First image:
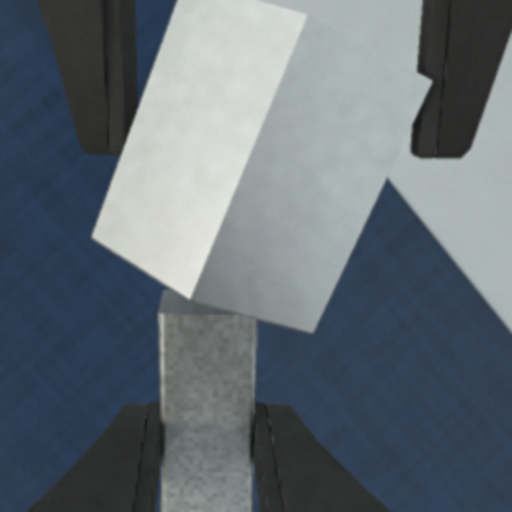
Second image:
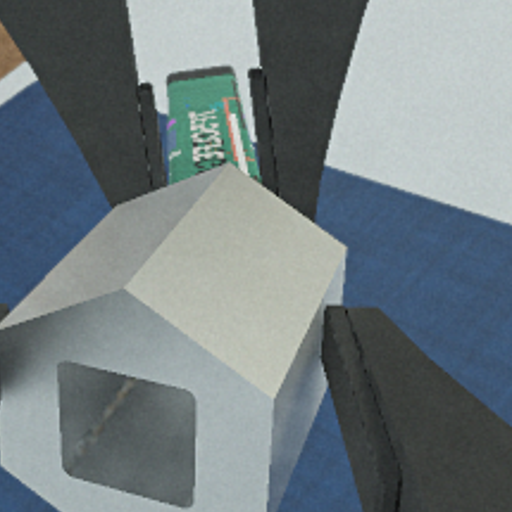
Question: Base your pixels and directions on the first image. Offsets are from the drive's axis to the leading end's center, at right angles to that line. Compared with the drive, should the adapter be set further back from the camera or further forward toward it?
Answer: Further back

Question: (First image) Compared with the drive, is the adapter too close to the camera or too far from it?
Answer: Too close

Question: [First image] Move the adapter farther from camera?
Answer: Yes

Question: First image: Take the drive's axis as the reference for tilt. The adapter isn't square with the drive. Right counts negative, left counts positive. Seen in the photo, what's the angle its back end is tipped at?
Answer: -22°

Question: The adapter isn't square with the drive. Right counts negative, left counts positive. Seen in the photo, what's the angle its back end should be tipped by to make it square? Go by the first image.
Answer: 22°

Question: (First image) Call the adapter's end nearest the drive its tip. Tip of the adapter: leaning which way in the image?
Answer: Left
